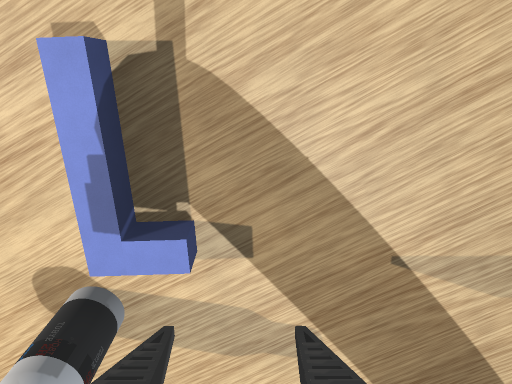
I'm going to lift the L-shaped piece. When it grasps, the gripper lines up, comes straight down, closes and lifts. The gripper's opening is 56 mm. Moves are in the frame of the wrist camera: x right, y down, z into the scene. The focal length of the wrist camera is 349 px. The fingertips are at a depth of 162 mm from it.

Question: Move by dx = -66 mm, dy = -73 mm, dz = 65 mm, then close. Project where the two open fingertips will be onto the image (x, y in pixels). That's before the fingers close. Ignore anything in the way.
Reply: (96, 178) and (182, 178)

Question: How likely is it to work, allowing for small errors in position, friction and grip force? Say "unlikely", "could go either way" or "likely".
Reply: unlikely

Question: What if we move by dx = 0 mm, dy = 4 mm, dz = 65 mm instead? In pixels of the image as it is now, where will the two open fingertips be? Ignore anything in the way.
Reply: (197, 297) and (283, 297)

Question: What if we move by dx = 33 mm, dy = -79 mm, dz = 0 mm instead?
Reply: (246, 160) and (366, 159)
